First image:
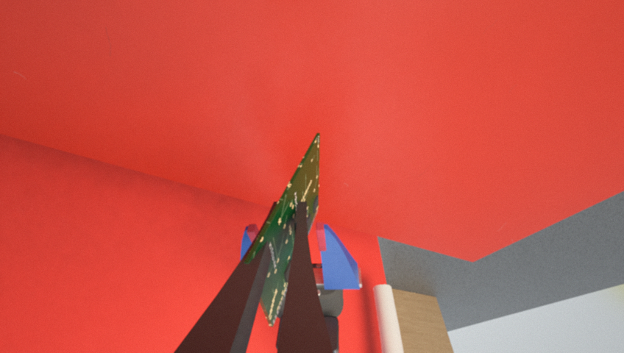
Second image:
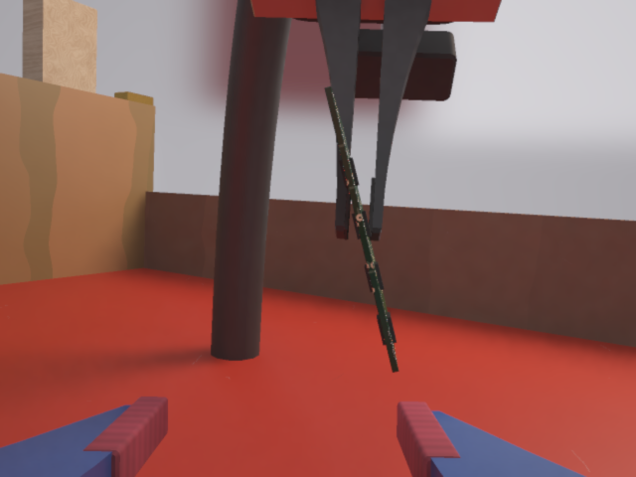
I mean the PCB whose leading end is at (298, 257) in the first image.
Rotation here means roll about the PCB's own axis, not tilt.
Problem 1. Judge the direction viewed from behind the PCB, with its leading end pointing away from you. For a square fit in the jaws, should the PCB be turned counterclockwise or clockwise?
Counterclockwise

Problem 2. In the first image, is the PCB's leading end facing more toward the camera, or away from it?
Away

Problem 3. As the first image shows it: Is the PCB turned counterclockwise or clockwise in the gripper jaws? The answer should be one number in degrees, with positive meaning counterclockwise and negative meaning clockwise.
-17

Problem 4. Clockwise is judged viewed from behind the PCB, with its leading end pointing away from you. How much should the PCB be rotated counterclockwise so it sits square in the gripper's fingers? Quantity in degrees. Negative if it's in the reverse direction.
17

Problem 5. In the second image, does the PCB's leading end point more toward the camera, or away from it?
Toward
